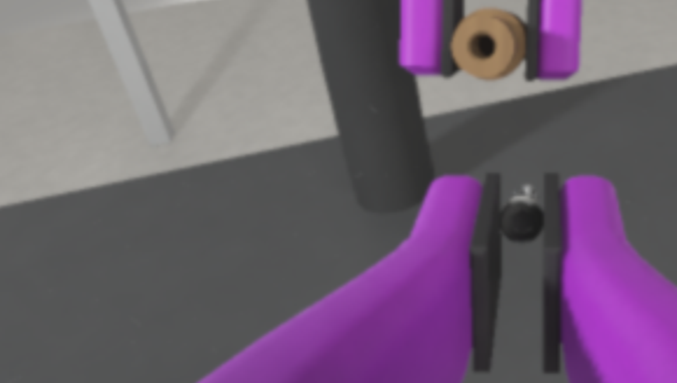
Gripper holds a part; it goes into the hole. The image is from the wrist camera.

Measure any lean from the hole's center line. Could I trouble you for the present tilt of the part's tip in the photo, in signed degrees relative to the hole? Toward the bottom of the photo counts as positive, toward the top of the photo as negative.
+4°

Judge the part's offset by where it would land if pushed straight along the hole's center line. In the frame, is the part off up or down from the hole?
down

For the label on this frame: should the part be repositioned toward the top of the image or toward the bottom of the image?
Top

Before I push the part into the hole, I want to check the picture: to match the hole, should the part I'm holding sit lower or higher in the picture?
higher

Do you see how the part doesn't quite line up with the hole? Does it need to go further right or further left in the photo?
It needs to go further left.

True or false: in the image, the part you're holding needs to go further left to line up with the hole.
True
